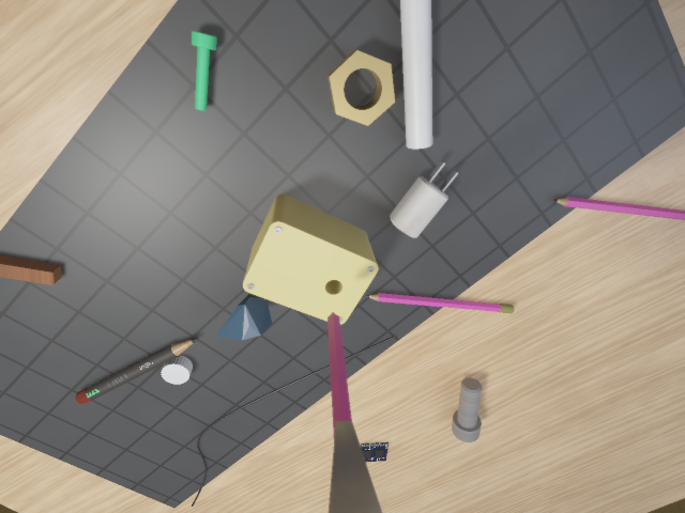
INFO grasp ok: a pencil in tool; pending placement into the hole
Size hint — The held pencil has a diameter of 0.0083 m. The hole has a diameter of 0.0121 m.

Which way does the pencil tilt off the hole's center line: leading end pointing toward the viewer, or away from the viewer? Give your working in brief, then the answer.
If it were straight, the pencil would be seen about 36° from end-on
It's seen about 25° from end-on
Its back end leans 36 - 25 = 11° toward the viewer, so its leading end points away from the viewer
Final answer: away
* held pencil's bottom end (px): (332, 312)
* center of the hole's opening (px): (333, 287)
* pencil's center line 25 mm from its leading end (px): (334, 330)
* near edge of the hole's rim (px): (333, 280)
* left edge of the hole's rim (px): (325, 288)
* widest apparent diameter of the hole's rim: 17 px
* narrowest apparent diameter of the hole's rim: 14 px
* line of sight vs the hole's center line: 33°
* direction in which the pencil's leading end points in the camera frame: [-0.06, -0.28, 0.96]
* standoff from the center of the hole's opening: 28.9 mm
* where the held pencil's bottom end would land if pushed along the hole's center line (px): (330, 287)
